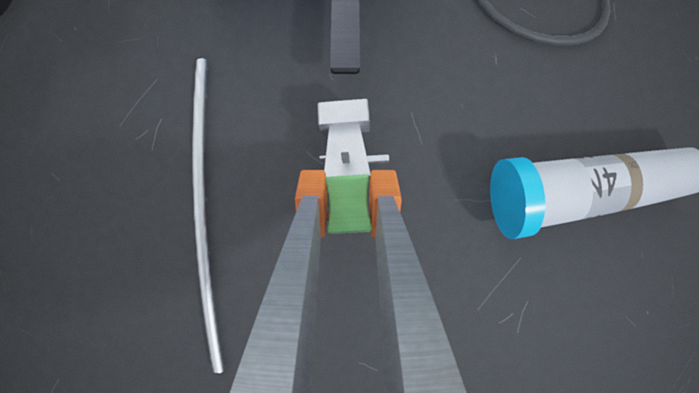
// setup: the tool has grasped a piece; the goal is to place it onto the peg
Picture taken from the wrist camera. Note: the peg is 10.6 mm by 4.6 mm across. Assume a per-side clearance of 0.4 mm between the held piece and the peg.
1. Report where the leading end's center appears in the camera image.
(343,106)
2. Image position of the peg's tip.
(345,73)
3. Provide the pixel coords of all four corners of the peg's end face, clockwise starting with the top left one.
(333,71), (356,71), (356,74), (333,74)
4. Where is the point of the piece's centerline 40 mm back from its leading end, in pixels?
(349,216)
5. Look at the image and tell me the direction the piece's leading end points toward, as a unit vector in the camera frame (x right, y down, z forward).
[-0.06, -0.99, 0.16]
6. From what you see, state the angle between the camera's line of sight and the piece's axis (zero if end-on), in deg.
66.1 deg
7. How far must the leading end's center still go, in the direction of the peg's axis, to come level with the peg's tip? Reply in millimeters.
11.6 mm
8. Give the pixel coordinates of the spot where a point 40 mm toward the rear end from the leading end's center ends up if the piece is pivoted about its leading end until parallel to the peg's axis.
(343,216)
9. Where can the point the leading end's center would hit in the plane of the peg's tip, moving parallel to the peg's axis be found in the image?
(343,77)
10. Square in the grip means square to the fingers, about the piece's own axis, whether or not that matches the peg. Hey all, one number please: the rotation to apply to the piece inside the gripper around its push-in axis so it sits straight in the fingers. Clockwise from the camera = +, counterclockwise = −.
3.8°
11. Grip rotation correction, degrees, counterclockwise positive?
-3.8°
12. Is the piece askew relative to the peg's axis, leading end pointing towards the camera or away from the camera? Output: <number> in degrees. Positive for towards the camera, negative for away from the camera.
-6.7
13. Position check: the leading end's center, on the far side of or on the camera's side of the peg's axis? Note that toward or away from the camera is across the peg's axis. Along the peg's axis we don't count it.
far side
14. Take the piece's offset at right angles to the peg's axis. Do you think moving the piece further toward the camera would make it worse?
No
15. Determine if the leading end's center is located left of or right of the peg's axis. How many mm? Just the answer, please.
left, 0.5 mm
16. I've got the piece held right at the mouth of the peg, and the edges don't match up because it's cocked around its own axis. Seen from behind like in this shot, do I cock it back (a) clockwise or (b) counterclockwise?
a
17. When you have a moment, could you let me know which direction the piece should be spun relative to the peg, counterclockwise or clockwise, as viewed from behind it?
Clockwise
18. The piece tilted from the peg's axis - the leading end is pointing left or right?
left
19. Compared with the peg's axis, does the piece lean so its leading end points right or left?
left
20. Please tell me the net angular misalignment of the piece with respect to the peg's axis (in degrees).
7.4 deg
